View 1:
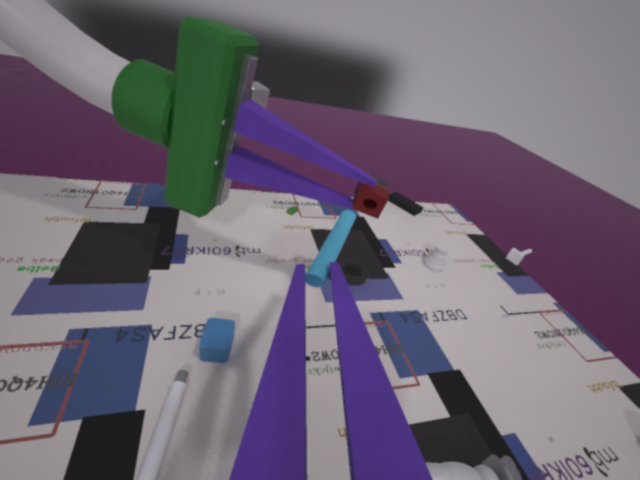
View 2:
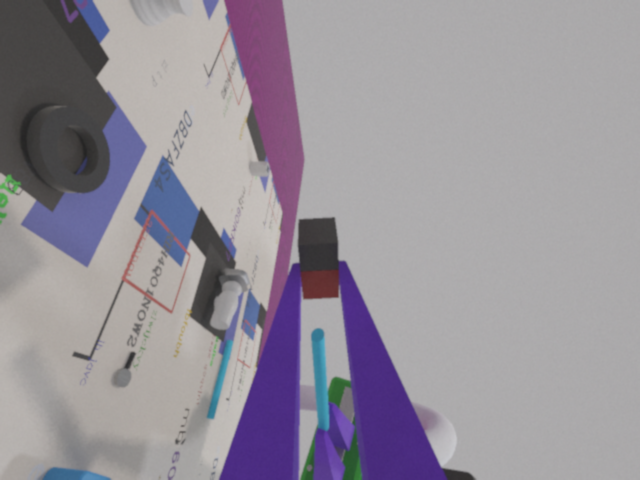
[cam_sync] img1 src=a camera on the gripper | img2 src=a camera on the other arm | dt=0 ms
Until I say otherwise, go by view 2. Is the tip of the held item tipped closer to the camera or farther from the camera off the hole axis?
Farther
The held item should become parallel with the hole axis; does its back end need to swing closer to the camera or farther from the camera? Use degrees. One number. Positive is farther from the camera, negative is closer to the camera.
+9
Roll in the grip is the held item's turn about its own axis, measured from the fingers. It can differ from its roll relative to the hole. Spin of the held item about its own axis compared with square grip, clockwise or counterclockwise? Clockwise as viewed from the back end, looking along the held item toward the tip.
Clockwise
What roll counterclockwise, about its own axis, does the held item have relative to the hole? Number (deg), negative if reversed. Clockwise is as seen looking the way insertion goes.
+10
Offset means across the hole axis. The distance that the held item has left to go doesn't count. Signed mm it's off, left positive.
3 mm
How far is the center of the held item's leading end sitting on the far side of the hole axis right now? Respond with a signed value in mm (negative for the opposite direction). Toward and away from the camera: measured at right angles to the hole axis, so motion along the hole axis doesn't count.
-15
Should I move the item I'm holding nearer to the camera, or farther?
I should move it farther.
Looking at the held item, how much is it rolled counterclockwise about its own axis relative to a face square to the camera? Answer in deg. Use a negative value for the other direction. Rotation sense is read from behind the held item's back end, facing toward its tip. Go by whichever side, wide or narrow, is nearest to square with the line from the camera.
+11
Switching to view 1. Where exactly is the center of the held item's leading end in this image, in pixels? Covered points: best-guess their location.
(348, 215)
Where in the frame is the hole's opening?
(370, 204)
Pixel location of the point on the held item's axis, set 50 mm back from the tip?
(331, 248)
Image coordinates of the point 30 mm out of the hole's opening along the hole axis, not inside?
(369, 222)
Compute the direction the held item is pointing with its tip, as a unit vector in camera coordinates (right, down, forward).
[0.29, -0.47, 0.84]
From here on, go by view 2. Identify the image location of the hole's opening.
(320, 284)
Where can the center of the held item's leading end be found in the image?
(317, 334)
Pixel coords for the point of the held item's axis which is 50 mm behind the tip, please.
(321, 391)
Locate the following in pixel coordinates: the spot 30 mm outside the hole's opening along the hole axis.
(322, 318)
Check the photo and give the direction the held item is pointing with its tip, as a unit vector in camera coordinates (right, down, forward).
[-0.05, -0.89, -0.46]
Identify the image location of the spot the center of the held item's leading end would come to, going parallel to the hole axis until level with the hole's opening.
(315, 304)
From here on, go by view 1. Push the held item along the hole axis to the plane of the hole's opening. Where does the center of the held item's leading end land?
(350, 200)
